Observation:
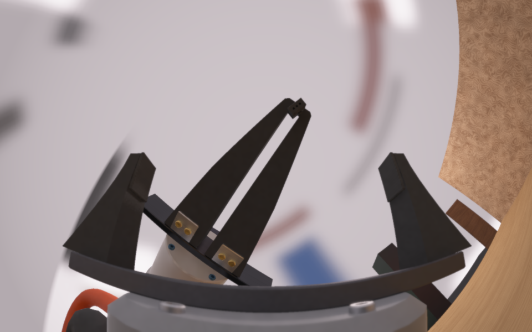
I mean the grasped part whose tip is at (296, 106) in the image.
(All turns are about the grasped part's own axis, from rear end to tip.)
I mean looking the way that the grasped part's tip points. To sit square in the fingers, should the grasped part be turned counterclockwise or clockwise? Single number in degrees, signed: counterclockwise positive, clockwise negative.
-18

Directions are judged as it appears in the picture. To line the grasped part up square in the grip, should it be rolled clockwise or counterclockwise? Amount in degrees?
18 degrees counterclockwise

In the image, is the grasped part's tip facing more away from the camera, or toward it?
toward

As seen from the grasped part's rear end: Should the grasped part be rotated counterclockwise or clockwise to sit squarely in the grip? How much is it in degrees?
18 degrees clockwise

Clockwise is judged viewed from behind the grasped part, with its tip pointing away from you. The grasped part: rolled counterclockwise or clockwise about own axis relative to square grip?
counterclockwise
